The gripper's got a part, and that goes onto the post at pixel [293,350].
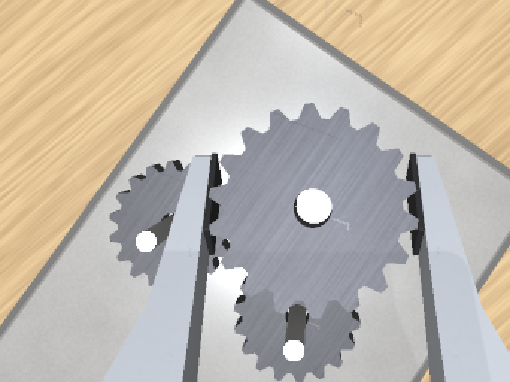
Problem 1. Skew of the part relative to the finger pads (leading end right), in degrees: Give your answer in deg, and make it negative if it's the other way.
+1
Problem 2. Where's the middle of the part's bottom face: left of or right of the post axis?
Right
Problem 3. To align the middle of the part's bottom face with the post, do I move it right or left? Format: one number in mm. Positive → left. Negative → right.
+5.1
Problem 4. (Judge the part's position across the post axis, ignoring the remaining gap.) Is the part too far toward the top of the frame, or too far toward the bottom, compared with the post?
Too far toward the top
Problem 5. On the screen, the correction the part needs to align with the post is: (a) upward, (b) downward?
(b) downward
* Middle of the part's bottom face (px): [314, 205]
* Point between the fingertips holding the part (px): [313, 166]
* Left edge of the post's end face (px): [283, 350]
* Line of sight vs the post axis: 17°
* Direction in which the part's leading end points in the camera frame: [0.03, 0.16, 0.99]
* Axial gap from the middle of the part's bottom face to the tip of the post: 42.8 mm
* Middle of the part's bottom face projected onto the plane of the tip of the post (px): [314, 187]
